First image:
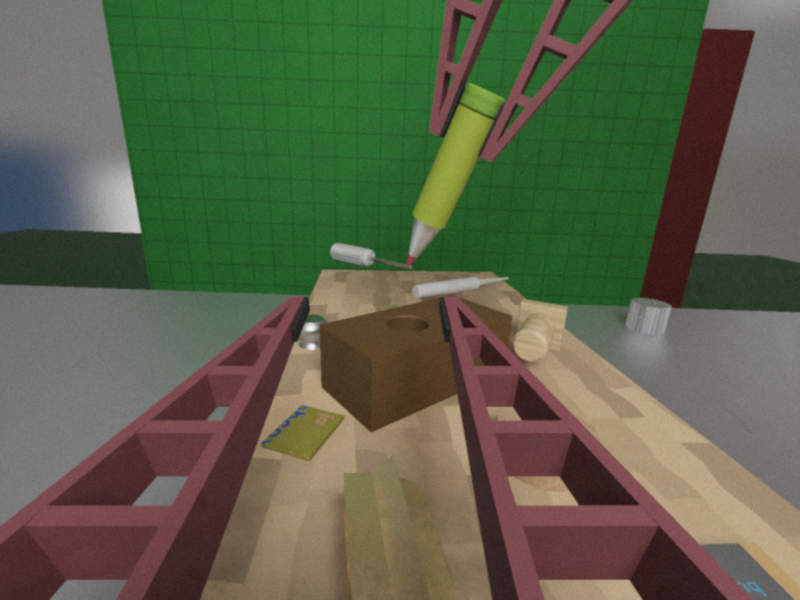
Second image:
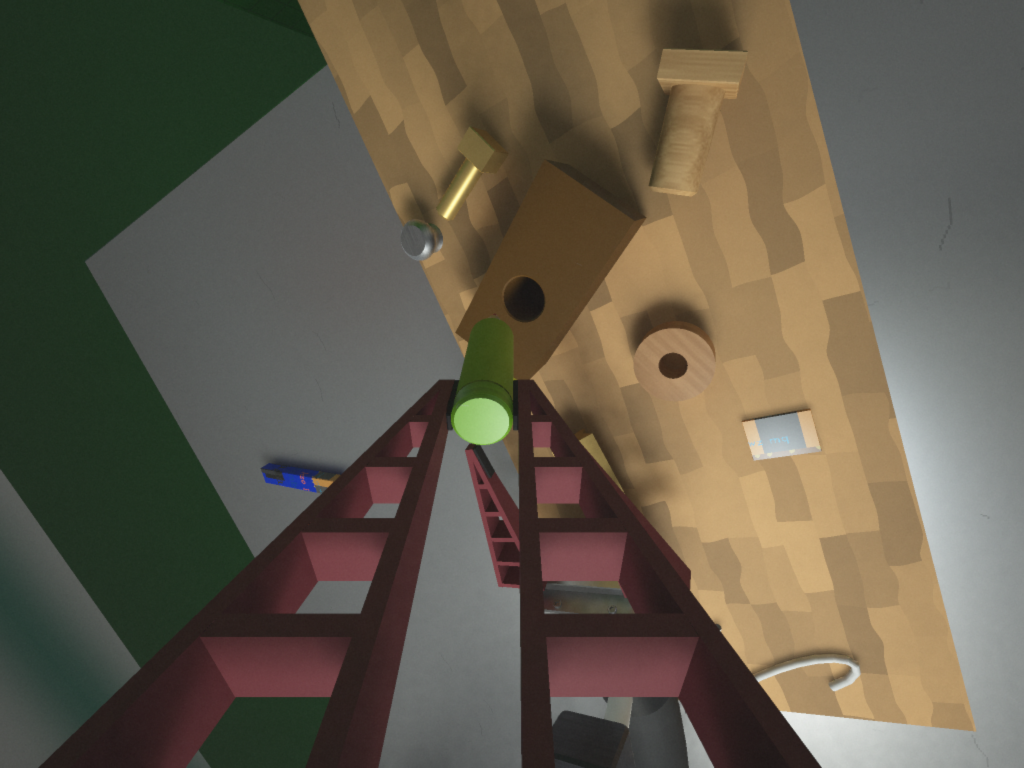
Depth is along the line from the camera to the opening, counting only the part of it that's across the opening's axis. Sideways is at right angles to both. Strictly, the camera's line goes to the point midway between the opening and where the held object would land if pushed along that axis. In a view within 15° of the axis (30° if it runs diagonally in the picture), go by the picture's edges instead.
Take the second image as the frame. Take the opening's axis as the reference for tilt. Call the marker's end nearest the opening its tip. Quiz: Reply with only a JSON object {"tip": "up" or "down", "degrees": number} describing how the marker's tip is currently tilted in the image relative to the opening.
{"tip": "up", "degrees": 16.3}
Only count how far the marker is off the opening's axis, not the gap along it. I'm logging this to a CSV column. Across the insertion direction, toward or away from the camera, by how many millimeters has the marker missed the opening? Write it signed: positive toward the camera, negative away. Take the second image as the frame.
-1.1
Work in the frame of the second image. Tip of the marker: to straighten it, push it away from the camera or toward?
Toward
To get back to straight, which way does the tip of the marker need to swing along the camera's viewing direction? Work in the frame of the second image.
Toward the camera
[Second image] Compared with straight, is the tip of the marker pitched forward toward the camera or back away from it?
The tip is pitched back away from the camera.
